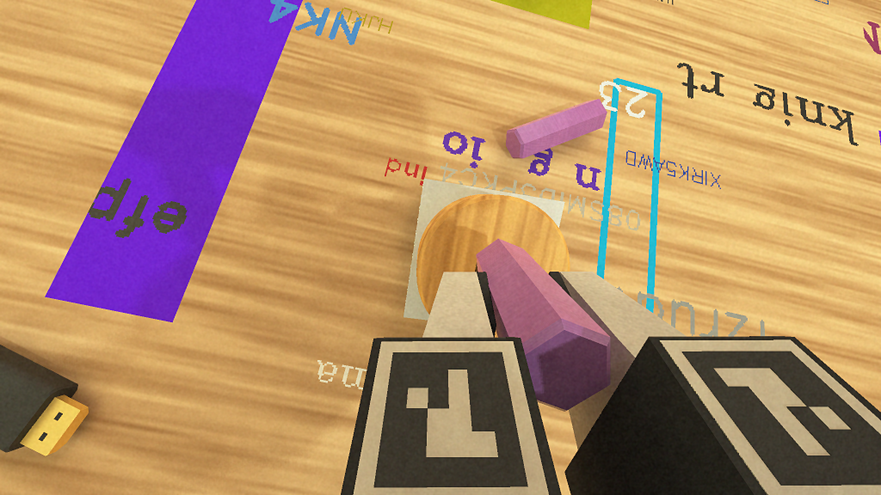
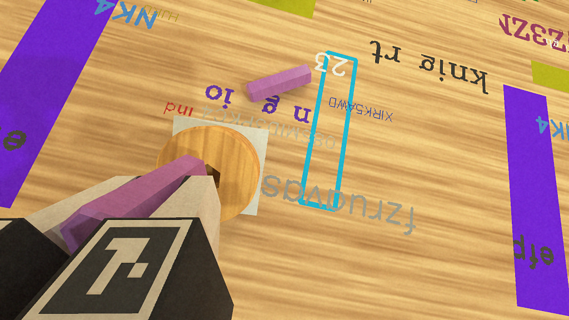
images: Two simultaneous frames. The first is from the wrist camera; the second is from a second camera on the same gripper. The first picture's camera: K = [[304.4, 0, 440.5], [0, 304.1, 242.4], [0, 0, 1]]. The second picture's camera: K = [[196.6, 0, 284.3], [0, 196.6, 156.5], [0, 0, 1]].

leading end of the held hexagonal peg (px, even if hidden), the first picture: (499,263)
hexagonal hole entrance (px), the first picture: (494,276)
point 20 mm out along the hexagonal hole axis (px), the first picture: (512,297)
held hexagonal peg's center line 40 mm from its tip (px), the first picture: (550,346)
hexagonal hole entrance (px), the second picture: (206,178)
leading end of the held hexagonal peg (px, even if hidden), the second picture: (192,170)
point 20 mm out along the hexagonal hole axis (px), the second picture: (189,192)
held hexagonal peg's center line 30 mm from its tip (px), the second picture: (144,203)
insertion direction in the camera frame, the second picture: [-0.07, -0.17, 0.98]
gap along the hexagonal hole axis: 12.0 mm
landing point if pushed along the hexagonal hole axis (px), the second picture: (201,164)
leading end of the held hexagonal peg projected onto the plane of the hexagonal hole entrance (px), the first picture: (490,254)

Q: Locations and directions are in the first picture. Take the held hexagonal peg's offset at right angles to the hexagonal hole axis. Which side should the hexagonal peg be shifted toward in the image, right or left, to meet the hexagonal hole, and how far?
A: Right, 1.6 mm

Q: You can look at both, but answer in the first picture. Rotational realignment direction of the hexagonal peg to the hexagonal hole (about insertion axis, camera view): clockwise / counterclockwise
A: clockwise

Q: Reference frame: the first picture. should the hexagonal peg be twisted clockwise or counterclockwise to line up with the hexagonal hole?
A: clockwise

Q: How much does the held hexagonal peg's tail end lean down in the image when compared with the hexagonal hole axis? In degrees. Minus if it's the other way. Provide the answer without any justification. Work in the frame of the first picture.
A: 5

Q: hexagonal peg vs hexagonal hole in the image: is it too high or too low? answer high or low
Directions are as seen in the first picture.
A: high

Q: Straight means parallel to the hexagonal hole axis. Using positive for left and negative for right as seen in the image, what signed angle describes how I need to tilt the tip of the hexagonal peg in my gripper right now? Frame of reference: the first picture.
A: 4°

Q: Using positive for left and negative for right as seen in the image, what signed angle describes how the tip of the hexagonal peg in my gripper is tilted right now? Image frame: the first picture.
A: -4°

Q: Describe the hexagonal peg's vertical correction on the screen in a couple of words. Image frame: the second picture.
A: Move it down

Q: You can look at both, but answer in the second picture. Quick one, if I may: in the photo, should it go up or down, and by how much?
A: Down, 7.3 mm
